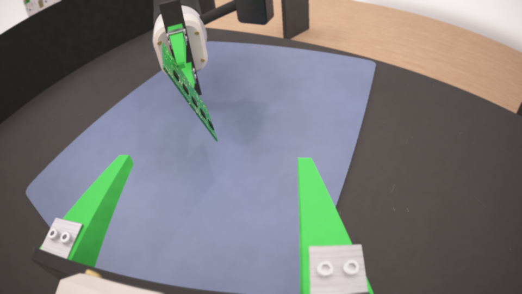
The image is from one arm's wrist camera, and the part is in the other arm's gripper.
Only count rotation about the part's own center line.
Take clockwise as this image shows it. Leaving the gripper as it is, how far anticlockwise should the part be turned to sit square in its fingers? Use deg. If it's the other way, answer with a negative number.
-17
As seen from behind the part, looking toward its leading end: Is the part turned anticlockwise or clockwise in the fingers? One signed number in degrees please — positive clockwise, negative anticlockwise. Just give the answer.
17
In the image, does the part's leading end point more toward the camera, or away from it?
toward
